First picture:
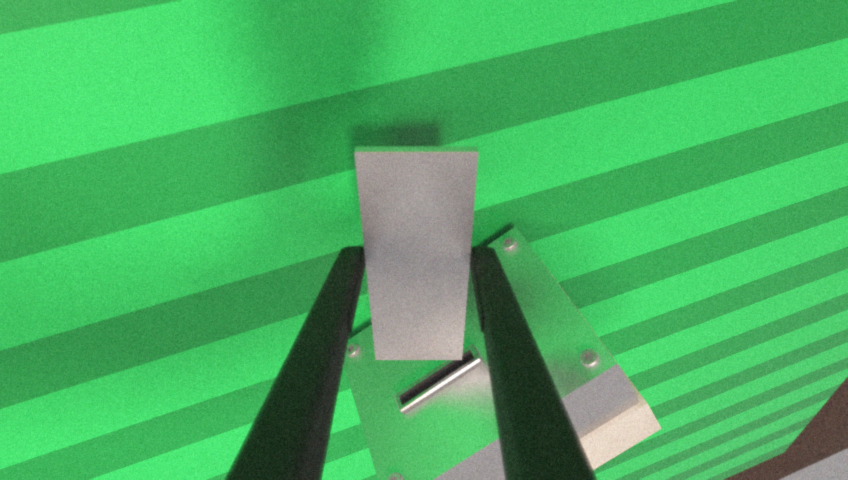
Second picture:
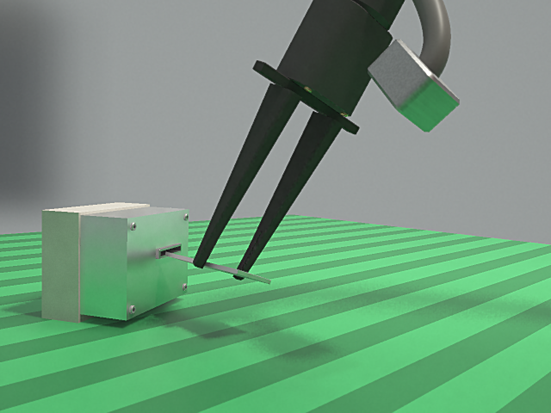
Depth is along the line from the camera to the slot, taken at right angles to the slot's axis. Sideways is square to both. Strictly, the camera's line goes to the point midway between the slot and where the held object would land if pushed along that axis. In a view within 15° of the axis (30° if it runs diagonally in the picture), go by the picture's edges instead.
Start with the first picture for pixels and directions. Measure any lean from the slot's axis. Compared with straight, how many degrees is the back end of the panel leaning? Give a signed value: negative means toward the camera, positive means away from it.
-13.5°
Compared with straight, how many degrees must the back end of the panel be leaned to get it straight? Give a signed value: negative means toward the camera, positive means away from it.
+13.5°
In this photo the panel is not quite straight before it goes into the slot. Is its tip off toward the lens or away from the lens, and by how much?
Away from the lens, 13.5°
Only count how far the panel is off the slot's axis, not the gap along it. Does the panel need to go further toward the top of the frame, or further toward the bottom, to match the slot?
Further toward the bottom
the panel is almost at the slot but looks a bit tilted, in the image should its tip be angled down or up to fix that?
its tip should be angled up.
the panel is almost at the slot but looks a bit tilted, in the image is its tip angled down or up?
its tip is angled down.
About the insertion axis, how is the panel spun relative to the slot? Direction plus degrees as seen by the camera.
CW 20.0°
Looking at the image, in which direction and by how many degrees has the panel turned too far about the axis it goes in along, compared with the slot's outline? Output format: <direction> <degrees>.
clockwise 20.0
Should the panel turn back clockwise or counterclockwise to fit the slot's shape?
counterclockwise
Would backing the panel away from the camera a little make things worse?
Yes
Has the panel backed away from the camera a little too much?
Yes
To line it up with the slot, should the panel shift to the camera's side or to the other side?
the camera's side
